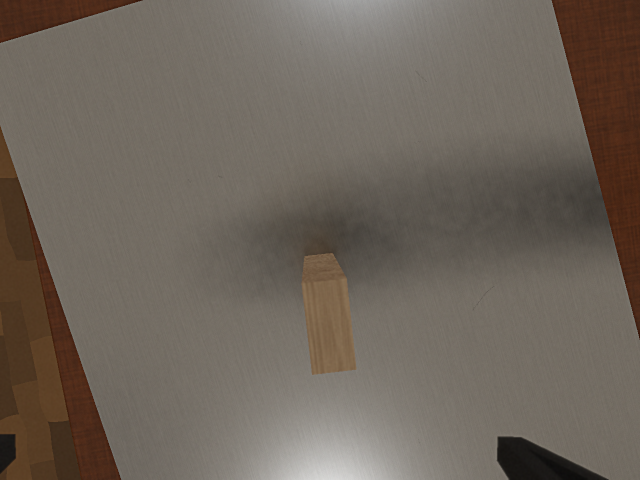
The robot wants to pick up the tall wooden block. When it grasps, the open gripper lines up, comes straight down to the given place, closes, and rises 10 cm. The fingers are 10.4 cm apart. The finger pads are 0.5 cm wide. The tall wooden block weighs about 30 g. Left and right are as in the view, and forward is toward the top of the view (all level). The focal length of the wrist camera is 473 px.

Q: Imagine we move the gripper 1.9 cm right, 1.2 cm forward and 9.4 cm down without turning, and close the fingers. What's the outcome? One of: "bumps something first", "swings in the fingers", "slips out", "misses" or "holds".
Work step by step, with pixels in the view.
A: Open fingertips: (203, 304) and (453, 307)
Their height above the table: 6.6 cm
Way in: clear.
The fingers overlap it by 3.3 cm from their tips.
Width at the pads: 1.6 cm
Once gripped, the pads press on it head-on.
Weight: about 30 g
Center of mass: (324, 300), 0.1 cm horizontally from the middle of where it's gripped
The pads can hold that.
Answer: holds

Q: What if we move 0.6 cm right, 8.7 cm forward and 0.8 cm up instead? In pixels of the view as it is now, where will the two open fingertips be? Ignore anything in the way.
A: (3, 15) and (556, 29)

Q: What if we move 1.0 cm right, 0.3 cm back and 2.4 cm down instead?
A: (108, 412) and (496, 415)

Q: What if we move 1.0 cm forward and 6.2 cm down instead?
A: (126, 329) and (427, 332)

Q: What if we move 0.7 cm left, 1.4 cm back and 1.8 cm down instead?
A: (35, 465) and (442, 466)
